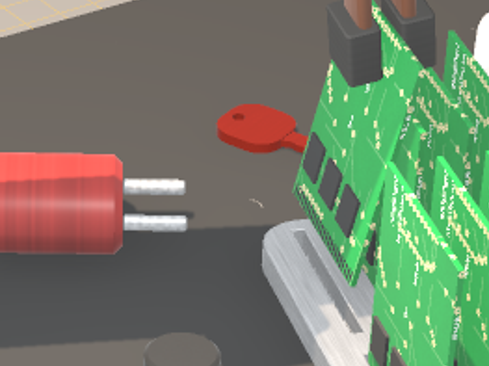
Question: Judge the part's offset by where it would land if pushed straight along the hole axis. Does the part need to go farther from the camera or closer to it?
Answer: Closer to the camera, by 4.5 mm.
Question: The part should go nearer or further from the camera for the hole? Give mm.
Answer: Nearer, 4.5 mm.
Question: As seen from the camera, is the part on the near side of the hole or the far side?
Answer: far
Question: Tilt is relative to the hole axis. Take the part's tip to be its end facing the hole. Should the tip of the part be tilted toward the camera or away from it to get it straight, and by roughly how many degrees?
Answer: Away from the camera, 5°
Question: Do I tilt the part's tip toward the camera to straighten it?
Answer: No.
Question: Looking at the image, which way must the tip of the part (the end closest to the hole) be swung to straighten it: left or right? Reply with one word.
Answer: right
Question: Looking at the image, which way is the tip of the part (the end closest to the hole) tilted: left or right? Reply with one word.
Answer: left
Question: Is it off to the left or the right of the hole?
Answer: left
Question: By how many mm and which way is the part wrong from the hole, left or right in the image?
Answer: 2.0 mm left
